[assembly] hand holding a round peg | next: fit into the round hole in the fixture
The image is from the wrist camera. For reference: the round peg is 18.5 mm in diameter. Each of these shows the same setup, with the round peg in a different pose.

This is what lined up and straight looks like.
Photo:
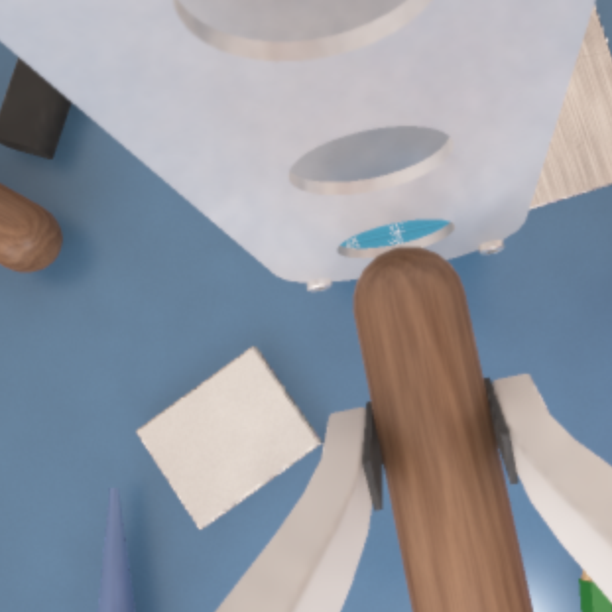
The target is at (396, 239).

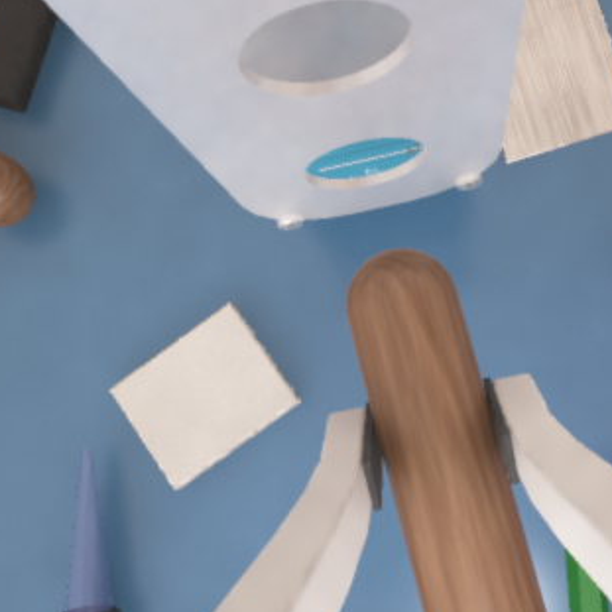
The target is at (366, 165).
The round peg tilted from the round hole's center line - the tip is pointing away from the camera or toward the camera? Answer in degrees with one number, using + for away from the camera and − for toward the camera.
1
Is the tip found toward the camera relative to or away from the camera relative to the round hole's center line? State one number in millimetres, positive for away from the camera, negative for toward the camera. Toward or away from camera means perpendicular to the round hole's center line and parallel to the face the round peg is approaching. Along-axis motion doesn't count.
7.2
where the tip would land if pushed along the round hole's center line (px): (373, 179)
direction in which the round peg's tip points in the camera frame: [-0.25, -0.96, 0.13]
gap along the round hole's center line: 12.7 mm

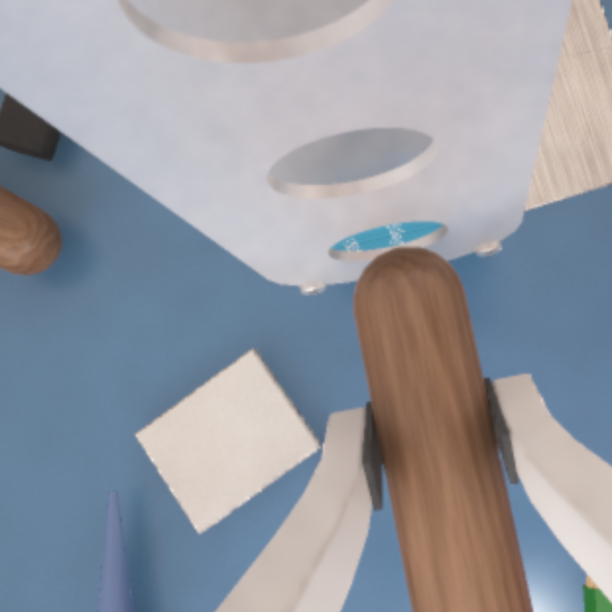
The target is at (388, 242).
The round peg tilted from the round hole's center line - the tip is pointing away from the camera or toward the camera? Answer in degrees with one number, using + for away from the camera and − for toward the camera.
0
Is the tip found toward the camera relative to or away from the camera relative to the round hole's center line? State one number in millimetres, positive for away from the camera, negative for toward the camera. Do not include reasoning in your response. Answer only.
2.9
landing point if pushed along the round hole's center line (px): (397, 245)
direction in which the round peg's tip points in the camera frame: [-0.19, -0.97, 0.11]
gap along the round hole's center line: 0.9 mm

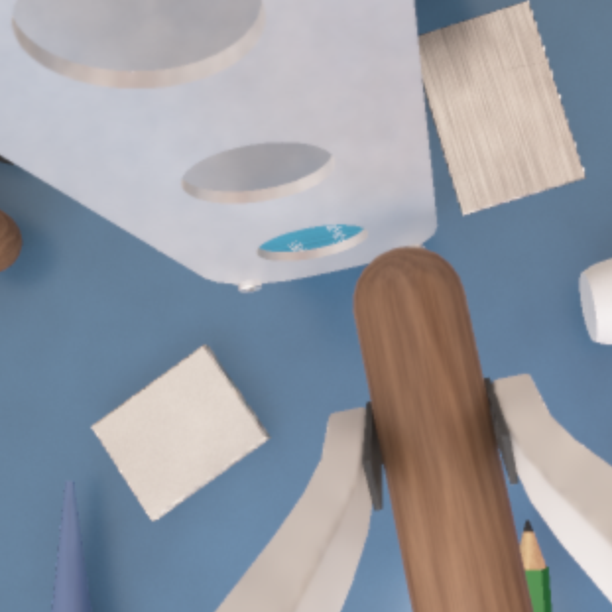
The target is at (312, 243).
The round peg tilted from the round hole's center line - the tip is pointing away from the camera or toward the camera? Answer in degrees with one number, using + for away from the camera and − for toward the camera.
0
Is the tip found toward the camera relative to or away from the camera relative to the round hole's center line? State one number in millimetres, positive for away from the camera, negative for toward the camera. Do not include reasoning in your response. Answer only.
-7.6
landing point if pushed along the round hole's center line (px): (391, 215)
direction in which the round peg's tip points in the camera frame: [-0.19, -0.97, 0.11]
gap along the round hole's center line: 5.9 mm

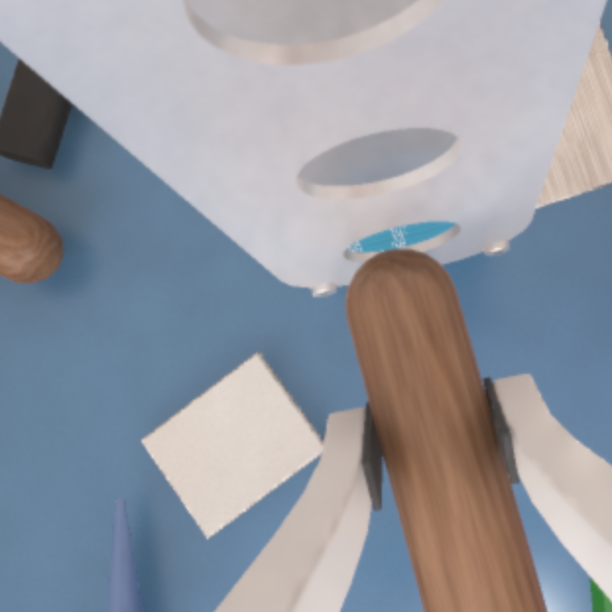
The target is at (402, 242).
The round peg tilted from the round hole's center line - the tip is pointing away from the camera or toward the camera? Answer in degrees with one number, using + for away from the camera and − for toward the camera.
0
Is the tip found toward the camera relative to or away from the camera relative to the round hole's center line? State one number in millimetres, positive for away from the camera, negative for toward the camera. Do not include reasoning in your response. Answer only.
0.9
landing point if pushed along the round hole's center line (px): (386, 248)
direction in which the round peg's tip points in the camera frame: [-0.26, -0.96, 0.13]
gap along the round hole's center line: 0.9 mm
